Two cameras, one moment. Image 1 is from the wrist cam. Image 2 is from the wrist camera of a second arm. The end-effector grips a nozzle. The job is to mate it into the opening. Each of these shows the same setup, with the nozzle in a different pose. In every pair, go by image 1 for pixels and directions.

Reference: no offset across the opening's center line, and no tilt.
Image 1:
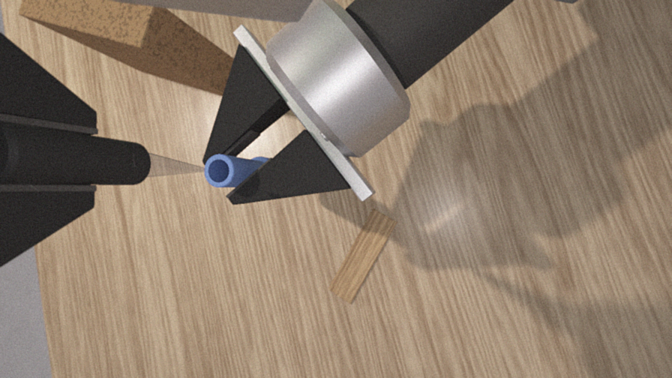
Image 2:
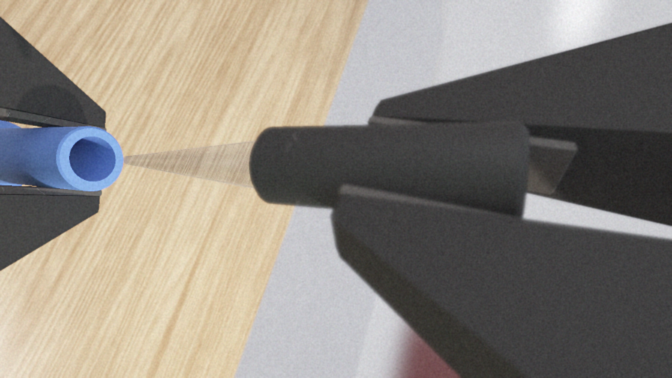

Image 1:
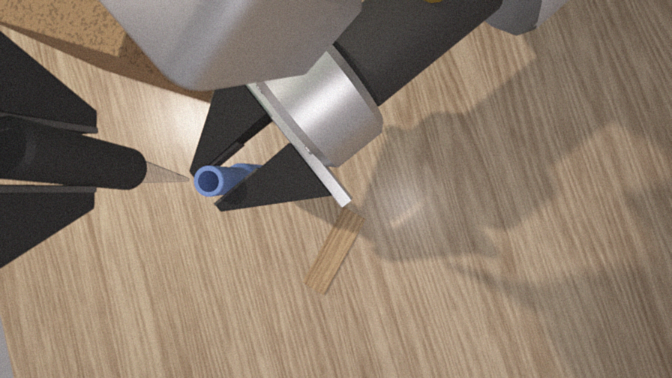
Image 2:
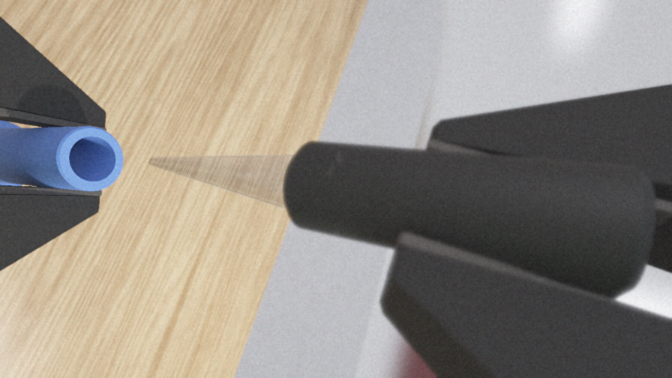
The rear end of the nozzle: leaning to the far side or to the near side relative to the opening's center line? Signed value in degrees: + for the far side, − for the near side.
-0.7

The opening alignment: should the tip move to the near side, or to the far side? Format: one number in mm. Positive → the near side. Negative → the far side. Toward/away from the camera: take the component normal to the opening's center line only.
-1.1

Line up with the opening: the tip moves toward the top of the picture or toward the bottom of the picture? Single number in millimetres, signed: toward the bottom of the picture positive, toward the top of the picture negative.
1.0
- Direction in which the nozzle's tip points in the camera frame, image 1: [0.08, 0.06, 0.99]

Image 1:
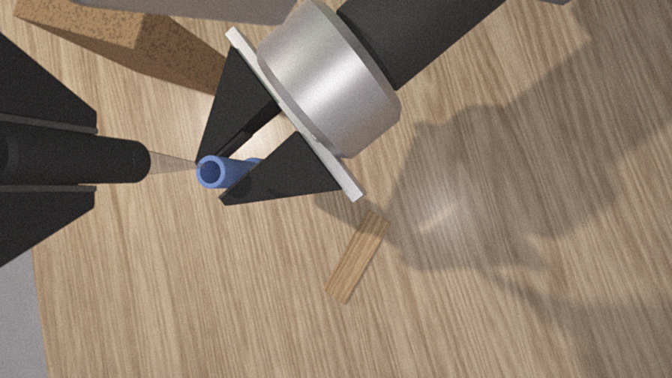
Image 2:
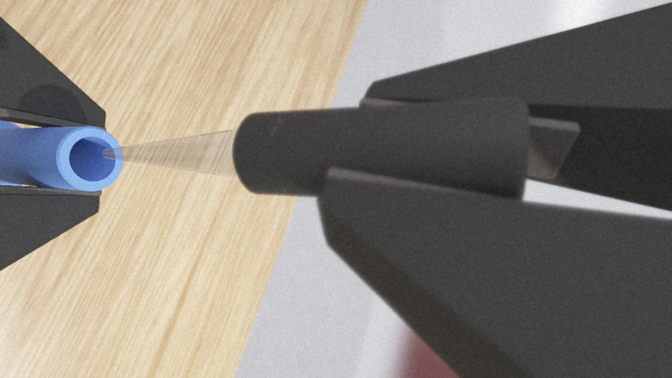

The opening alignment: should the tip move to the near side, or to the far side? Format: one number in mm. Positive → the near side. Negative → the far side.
-3.5

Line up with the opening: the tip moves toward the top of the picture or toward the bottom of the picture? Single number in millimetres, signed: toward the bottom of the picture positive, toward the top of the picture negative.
2.2
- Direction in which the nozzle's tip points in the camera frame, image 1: [0.22, -0.03, 0.98]

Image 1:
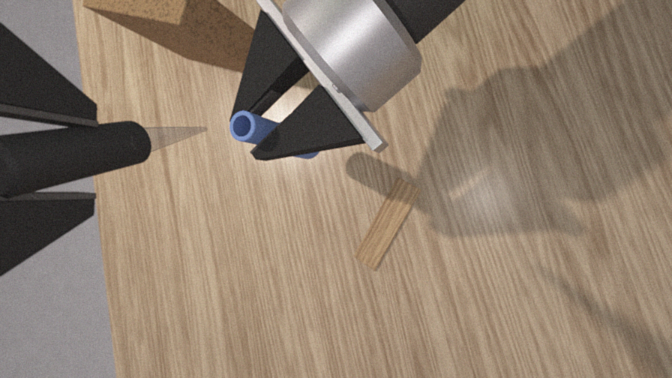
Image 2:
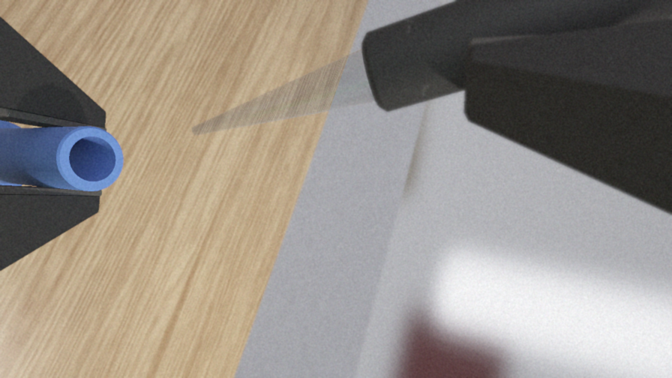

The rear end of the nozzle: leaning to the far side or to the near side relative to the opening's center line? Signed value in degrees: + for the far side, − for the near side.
-9.1

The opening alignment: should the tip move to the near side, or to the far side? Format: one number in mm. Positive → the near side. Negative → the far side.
-3.9

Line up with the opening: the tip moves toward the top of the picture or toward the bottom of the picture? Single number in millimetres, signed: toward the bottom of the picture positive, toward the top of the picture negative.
-4.8
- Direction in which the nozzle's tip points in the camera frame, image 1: [0.25, -0.27, 0.93]

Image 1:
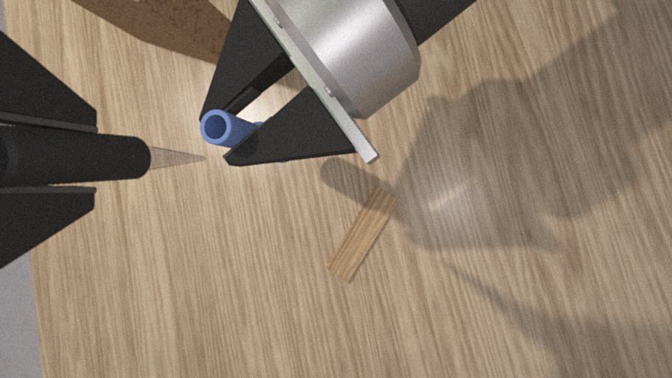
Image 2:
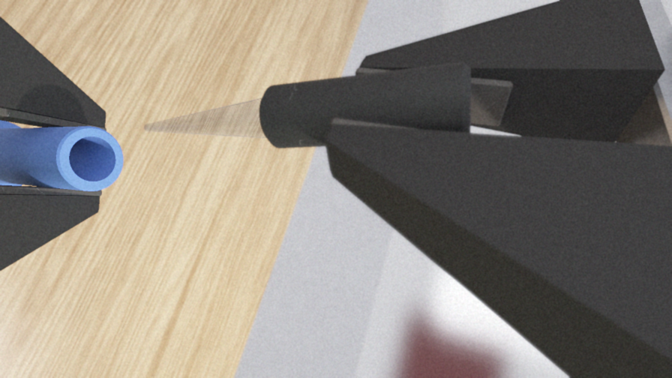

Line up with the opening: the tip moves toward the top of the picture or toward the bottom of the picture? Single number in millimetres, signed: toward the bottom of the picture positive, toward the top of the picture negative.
-12.9
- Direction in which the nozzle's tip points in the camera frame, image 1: [0.22, -0.08, 0.97]
